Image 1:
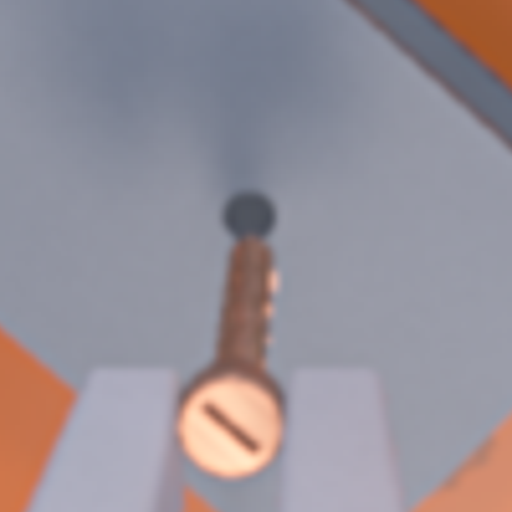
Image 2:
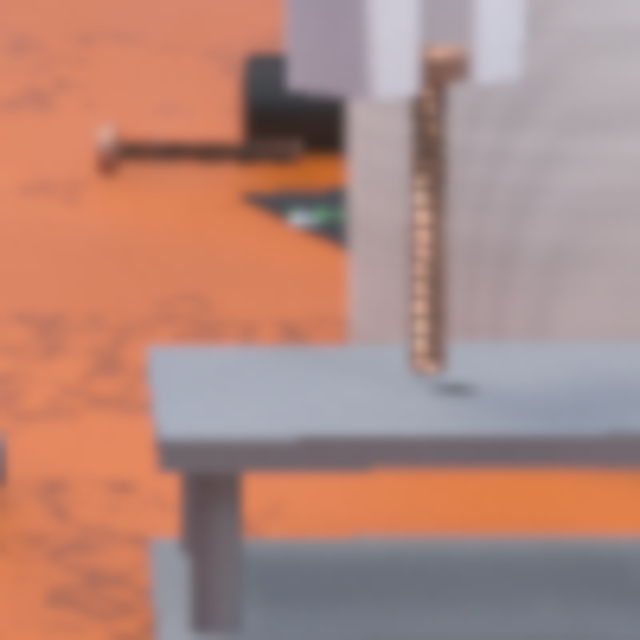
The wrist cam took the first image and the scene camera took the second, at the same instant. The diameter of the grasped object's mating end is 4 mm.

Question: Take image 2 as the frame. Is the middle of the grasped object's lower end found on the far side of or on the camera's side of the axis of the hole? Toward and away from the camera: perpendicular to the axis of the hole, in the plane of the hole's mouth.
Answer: Far side
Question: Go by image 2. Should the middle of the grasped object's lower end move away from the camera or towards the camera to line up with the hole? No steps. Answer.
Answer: Towards
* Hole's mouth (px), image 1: [249, 217]
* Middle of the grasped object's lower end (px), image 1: [251, 259]
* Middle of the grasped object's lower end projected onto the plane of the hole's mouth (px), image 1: [252, 252]
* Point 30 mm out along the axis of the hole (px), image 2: [456, 74]
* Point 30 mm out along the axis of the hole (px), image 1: [228, 372]
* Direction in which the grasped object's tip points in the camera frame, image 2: [0.01, 0.97, 0.23]
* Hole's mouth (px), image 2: [453, 389]
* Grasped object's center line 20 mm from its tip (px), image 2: [428, 161]
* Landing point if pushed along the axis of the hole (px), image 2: [427, 385]
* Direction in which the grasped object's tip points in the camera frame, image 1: [-0.01, -0.19, 0.98]
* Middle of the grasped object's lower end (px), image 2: [427, 369]
